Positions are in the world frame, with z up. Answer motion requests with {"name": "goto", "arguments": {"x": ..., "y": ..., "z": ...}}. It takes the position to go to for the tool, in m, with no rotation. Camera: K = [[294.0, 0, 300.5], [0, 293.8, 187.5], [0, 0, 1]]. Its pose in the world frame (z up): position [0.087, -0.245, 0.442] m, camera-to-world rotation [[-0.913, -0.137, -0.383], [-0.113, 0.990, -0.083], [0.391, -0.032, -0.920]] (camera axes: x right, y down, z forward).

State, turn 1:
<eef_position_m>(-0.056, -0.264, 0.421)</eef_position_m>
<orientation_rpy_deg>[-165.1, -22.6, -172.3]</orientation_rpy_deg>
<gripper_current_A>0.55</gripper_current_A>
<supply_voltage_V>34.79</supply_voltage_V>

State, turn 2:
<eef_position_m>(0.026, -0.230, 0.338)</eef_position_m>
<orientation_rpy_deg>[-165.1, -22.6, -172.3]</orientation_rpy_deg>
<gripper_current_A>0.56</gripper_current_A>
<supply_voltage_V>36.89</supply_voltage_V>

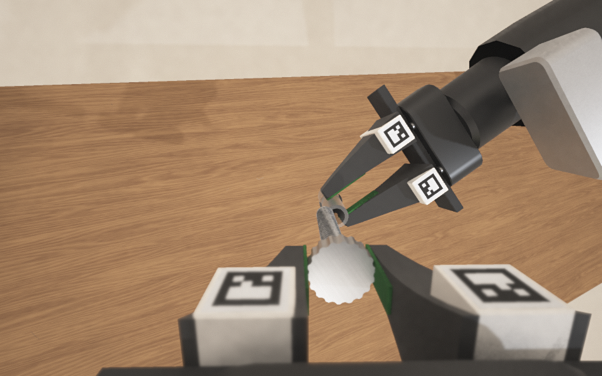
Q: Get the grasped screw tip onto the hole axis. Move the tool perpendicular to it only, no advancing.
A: {"name": "goto", "arguments": {"x": 0.018, "y": -0.227, "z": 0.340}}
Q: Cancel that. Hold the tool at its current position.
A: {"name": "goto", "arguments": {"x": 0.026, "y": -0.230, "z": 0.338}}
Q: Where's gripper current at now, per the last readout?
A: 0.56 A
